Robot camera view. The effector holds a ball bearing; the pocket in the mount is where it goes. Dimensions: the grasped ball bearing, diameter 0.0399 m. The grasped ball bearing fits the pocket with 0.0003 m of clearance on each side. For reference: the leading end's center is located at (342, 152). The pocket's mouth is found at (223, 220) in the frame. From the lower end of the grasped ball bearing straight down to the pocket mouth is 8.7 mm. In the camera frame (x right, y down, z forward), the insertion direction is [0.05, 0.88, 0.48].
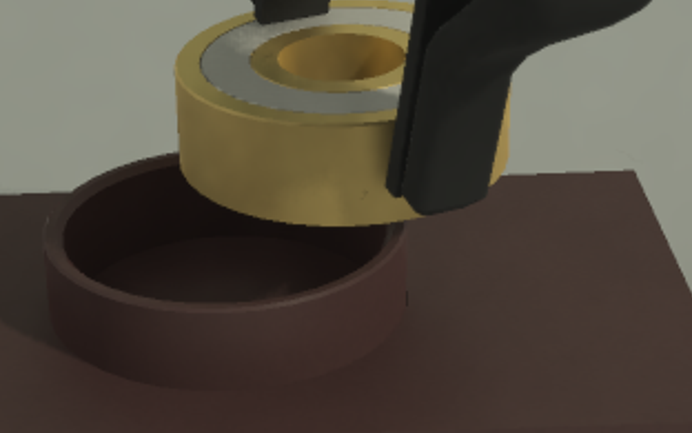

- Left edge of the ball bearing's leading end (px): (180, 157)
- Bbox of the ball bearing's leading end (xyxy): [180, 88, 508, 226]
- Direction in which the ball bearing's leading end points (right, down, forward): [0.06, 0.87, 0.48]
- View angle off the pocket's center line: 63.5°
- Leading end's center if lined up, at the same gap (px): (221, 156)
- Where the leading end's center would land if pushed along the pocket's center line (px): (343, 216)
